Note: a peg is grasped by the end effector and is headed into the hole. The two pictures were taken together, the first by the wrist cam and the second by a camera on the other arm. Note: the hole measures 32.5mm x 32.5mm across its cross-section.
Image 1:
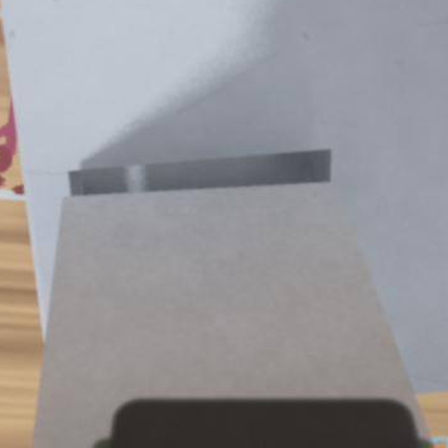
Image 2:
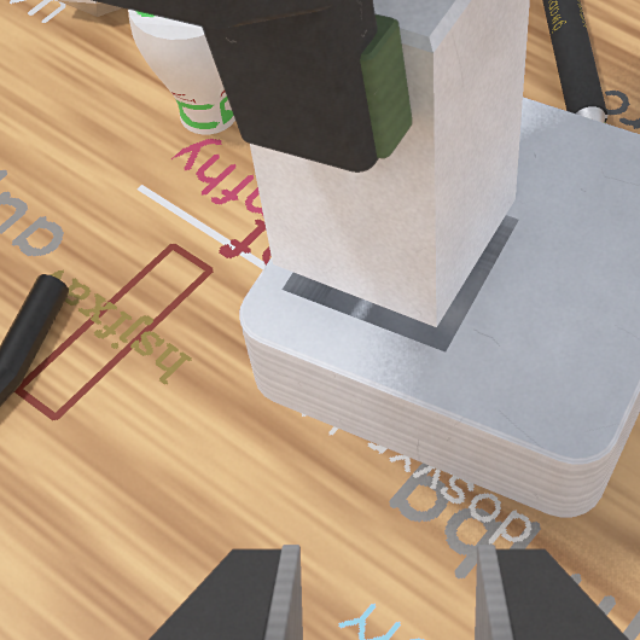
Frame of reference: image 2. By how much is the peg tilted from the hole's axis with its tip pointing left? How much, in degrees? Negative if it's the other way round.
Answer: 0
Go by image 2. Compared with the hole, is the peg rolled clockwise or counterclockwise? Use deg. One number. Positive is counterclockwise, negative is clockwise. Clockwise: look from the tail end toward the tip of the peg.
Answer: -1
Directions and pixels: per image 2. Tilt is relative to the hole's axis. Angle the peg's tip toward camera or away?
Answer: away
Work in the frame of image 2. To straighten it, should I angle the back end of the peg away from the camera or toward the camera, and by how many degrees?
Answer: Toward the camera, 2 degrees
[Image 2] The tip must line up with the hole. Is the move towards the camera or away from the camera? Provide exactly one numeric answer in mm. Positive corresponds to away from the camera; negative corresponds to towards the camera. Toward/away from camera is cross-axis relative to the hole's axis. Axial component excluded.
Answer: -0.3
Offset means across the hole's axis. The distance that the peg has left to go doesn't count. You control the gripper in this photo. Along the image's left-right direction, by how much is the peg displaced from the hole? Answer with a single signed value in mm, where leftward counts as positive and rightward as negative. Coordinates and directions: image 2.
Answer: +0.9 mm
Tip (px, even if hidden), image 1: [201, 293]
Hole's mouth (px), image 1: [205, 265]
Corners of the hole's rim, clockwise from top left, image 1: [68, 171], [331, 148], [325, 348], [89, 373]
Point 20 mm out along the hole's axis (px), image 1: [223, 386]
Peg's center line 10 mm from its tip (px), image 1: [207, 351]
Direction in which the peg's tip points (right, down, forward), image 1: [-0.10, -0.36, 0.93]
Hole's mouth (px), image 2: [402, 254]
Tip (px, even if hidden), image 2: [396, 235]
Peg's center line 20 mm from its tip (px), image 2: [391, 153]
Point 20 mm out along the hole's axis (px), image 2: [398, 178]
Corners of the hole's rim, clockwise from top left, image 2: [362, 165], [519, 219], [445, 352], [281, 289]
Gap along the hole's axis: 4.9 mm
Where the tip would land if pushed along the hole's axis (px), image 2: [396, 253]
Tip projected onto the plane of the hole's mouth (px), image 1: [198, 267]
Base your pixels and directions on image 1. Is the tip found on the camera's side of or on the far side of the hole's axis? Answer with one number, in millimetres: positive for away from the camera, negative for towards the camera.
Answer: 0.1
